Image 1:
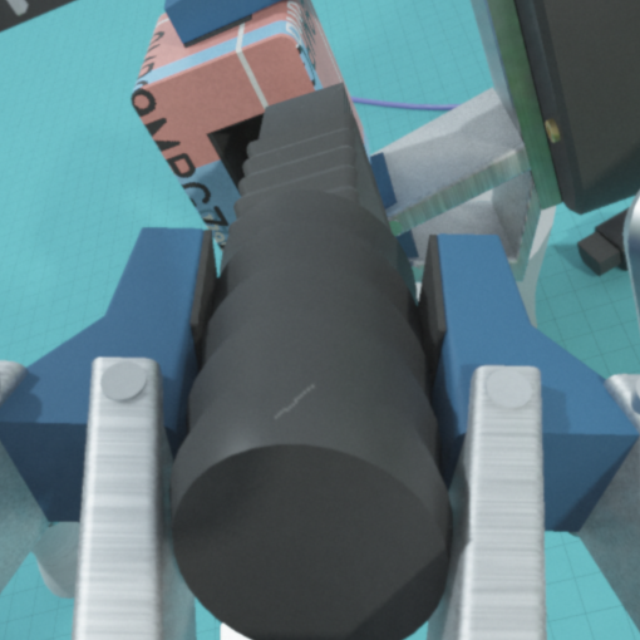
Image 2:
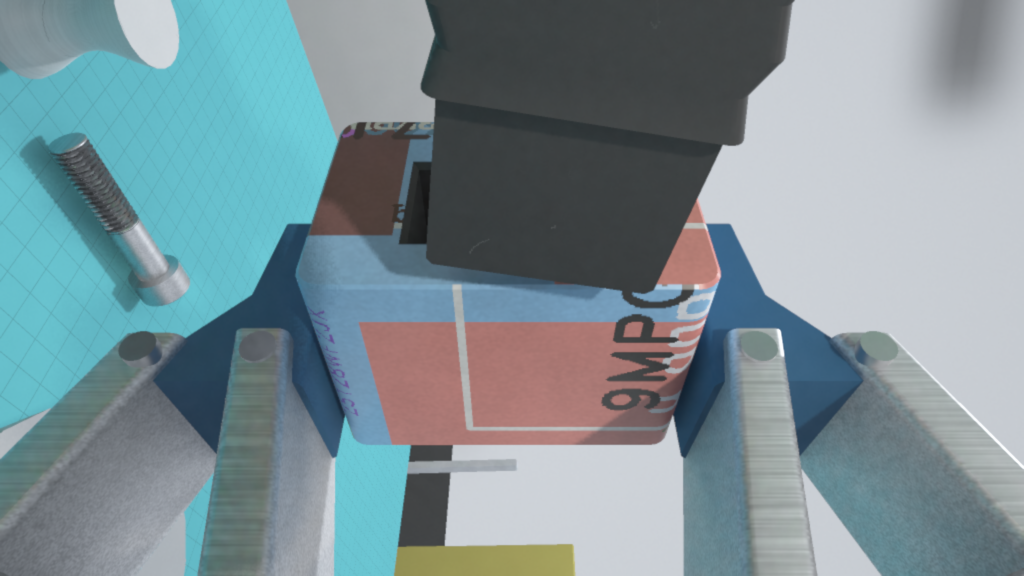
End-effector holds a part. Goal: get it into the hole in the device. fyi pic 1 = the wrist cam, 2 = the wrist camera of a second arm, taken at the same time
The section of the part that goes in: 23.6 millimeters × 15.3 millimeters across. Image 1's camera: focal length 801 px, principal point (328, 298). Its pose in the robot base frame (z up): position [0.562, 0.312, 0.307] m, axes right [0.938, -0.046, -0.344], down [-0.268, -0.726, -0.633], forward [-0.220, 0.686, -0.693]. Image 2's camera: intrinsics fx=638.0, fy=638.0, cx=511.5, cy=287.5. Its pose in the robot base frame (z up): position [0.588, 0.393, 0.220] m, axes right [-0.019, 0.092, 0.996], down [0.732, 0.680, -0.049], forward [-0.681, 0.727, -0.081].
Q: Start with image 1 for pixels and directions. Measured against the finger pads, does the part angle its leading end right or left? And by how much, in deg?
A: 0°
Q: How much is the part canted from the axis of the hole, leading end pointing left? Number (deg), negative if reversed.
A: -2
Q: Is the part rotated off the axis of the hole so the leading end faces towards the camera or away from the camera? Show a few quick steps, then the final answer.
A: If it were straight, the part would be seen about 31° from end-on
It's seen about 23° from end-on
Its tail end leans 31 - 23 = 8° towards the camera, so its leading end points away from the camera
So: Away
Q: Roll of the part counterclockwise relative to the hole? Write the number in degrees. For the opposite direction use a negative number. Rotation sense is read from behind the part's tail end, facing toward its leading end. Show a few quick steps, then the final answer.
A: Across its leading end, its midline runs from (288, 159) to (359, 137)
Matched to the hole, that would run from (289, 160) to (358, 135)
So it's rolled about 3° clockwise
So: -3
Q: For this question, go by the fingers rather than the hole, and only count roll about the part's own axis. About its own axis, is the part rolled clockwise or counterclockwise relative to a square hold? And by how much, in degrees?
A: 19° counterclockwise
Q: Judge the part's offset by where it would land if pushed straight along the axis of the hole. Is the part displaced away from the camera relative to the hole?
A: No
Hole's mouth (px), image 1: (271, 170)
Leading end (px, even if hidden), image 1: (323, 148)
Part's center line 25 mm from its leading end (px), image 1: (322, 206)
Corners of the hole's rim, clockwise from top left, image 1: (211, 135), (282, 109), (326, 202), (260, 224)
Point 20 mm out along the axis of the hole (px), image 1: (266, 227)
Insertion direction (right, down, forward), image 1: [-0.01, -0.66, 0.75]
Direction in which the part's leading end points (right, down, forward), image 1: [0.01, -0.55, 0.84]
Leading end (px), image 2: (541, 231)
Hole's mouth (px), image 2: (502, 200)
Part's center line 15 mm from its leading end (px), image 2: (569, 116)
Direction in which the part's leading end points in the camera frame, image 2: [-0.14, 0.65, 0.75]
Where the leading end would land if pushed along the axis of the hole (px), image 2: (539, 273)
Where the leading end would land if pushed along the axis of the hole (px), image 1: (323, 130)
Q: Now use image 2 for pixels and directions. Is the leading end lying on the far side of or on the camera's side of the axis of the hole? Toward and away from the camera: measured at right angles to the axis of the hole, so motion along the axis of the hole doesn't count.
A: Camera's side
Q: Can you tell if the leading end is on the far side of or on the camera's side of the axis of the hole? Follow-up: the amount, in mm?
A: 13.5 mm to the camera's side
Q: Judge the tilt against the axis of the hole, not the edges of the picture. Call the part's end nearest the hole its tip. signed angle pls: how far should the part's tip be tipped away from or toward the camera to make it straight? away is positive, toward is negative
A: -2°
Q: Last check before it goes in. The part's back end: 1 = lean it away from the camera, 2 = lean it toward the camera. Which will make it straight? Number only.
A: 1
